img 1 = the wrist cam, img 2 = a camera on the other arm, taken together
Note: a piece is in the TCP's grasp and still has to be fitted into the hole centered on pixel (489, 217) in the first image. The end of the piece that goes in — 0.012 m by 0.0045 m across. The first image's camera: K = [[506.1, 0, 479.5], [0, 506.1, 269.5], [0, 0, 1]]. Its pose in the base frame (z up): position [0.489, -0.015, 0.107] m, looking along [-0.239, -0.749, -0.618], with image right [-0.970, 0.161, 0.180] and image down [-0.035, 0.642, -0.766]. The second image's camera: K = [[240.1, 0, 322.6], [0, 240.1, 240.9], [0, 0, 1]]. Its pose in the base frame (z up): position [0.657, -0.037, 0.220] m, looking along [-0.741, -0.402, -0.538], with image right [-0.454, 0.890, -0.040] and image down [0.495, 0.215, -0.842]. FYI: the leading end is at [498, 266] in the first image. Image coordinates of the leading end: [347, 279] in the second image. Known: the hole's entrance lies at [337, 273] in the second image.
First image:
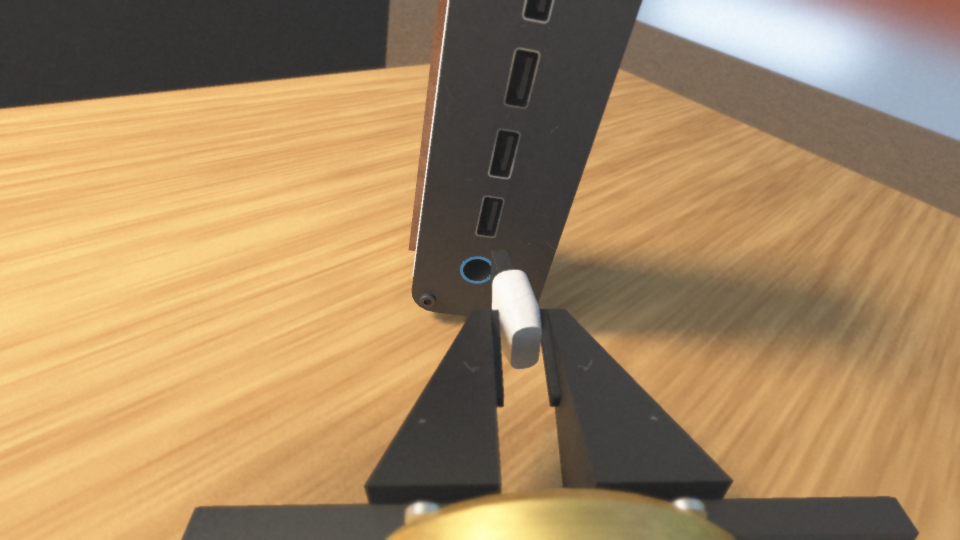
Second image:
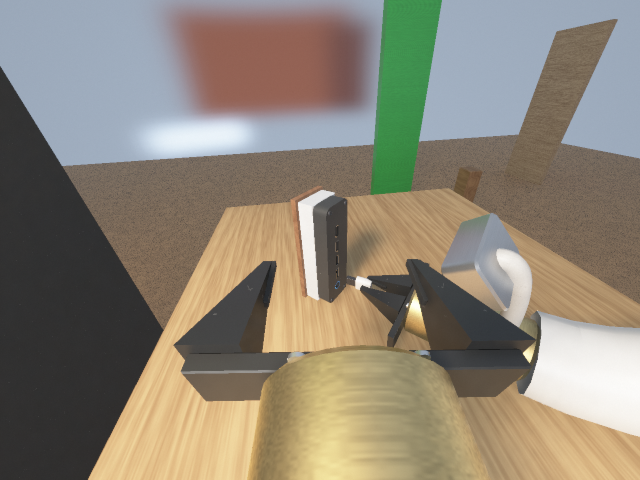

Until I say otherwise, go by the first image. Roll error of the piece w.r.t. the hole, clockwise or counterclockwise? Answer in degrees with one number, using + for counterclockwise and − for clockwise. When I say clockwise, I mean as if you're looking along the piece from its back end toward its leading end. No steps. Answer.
11
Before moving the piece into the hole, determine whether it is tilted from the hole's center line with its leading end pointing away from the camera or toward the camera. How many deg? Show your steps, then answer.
Leading end at [498, 266]
20 mm back along its center line: [516, 319]
If it were straight, that would be at [502, 317]
The difference has a component of 2.8 px away from the camera
At about 2.94 px/mm, that's 2.8 / 2.94 = 1.0 mm
Its back end leans asin(1.0 / 20) = 3° that way, so its leading end points toward the camera
=> 3° toward
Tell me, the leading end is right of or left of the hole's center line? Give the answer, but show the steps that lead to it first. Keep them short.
Leading end at [498, 266], hole at [489, 217]
Gap along the axis ≈ 11.4 mm
Pushed straight in, it lands at [497, 241]
Its miss has a component of 6.0 px right
Scale that way ≈ 3.5 px/mm
Offset = 6.0 / 3.5 = 1.7 mm
=> Right
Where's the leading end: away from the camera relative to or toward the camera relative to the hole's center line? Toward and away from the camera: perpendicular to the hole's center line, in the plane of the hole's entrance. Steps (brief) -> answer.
The first image: leading end at [498, 266], hole at [489, 217]
The second image: leading end at [347, 279], hole at [337, 273]
Let g be the gap along the axis, d the offset away from the first image's camera, and s the offset to the right in the first image
s ≈ 1.7 mm
In the first image it looks 13.5 mm out along the axis: 0.55 g + 0.84 d - 0.01 s = 13.5
In the second image it looks 13.9 mm out along the axis: 0.91 g + 0.36 d + 0.21 s = 13.9
Solving: g = 11.5 mm, d = 8.6 mm
=> Away
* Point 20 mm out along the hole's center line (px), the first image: [491, 261]
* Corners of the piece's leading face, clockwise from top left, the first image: [490, 250], [507, 248], [505, 281], [490, 283]
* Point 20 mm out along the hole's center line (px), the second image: [351, 279]
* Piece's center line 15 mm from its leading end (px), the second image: [359, 283]
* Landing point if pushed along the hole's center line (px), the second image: [339, 276]
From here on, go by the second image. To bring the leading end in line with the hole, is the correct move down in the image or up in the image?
Up
